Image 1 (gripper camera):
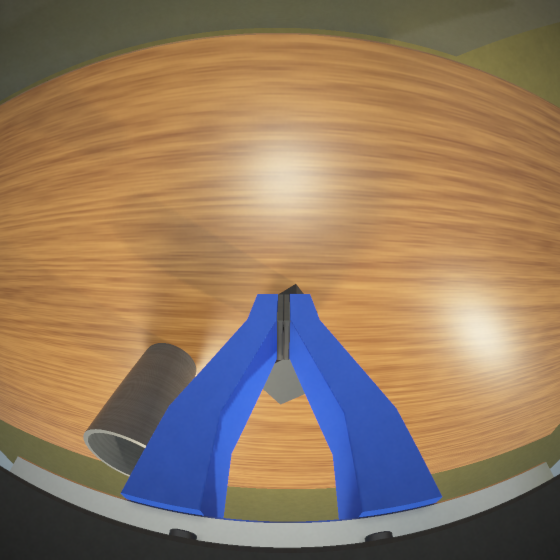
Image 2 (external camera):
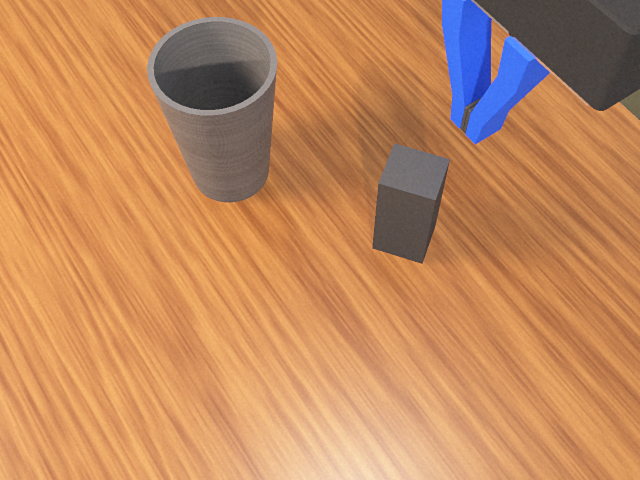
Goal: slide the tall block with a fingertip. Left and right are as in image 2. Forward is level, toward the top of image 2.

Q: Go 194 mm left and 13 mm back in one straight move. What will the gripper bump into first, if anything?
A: The cup
